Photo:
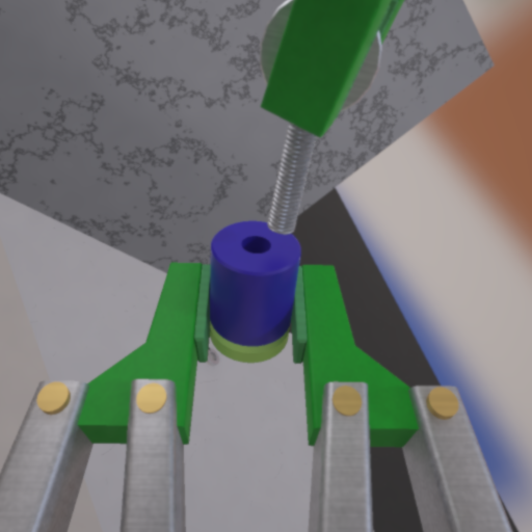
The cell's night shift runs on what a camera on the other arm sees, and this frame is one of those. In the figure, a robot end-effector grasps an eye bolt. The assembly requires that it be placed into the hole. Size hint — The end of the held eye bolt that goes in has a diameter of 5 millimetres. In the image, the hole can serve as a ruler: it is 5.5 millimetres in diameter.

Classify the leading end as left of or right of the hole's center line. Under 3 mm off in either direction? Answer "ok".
right
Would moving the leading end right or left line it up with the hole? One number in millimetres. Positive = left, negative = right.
4
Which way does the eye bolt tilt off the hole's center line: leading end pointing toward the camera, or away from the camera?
toward
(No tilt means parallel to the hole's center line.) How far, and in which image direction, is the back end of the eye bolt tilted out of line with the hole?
5° to the right
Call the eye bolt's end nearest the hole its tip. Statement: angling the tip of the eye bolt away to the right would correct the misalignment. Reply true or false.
true
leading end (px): (280, 227)
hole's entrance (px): (256, 244)
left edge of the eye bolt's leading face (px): (267, 225)
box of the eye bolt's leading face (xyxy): [267, 220, 294, 234]
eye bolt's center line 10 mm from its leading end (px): (292, 176)
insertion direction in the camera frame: [-0.07, 0.84, 0.53]
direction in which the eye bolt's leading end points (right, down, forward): [-0.17, 0.87, 0.47]
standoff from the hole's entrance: 4 mm
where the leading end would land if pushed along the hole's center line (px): (278, 246)
